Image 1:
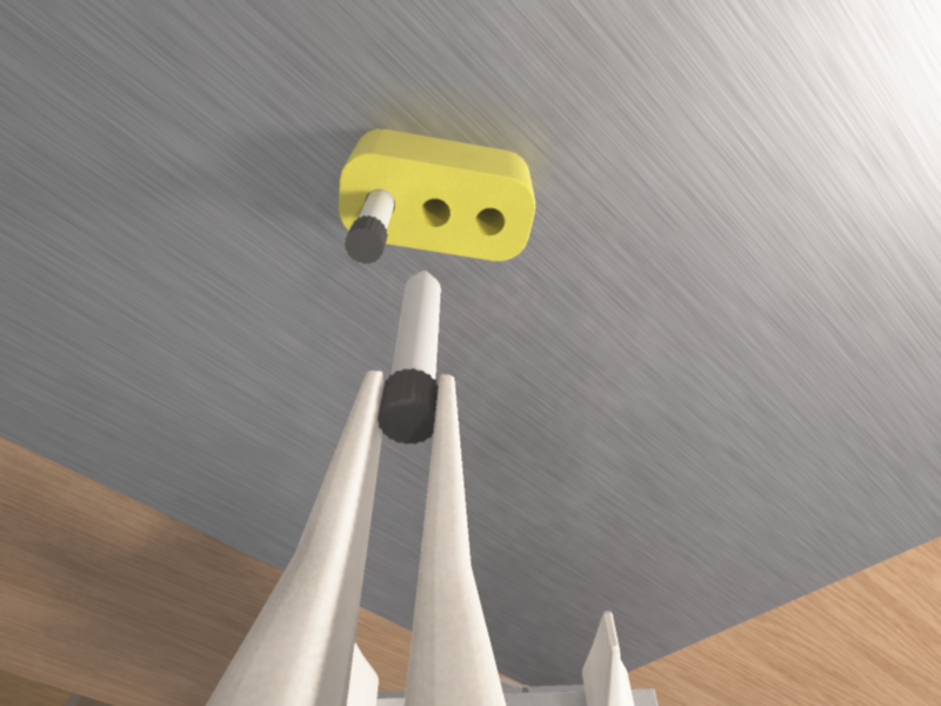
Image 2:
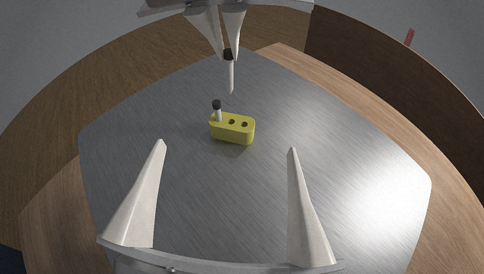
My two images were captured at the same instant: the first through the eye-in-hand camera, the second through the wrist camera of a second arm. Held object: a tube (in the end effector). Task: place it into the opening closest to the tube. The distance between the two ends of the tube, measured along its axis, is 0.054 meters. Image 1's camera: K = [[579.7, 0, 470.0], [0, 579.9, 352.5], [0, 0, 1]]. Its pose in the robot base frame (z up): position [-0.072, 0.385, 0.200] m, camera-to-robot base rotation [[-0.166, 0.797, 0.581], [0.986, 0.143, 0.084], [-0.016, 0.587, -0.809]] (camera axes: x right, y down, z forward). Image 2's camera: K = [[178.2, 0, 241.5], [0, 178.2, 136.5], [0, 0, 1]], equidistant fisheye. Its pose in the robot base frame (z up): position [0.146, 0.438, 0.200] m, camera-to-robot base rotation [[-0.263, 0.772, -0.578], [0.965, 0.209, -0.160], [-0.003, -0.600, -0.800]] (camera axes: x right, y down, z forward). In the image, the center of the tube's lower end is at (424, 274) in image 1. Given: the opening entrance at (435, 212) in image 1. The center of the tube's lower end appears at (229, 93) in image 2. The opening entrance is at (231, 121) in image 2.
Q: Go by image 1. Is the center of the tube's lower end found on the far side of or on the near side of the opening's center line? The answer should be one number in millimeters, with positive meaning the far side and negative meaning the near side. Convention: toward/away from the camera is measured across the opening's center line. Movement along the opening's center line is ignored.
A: -2.2

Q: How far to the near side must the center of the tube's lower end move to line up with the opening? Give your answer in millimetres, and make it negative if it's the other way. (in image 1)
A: -2.2

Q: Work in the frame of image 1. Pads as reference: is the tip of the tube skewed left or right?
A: left
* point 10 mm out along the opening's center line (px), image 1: (433, 225)
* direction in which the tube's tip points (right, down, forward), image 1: [-0.01, -0.58, 0.81]
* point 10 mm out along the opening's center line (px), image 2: (230, 116)
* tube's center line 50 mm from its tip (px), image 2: (228, 54)
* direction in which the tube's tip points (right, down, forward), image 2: [-0.03, 0.60, 0.80]
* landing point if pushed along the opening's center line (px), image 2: (231, 120)
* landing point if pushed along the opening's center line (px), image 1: (435, 206)
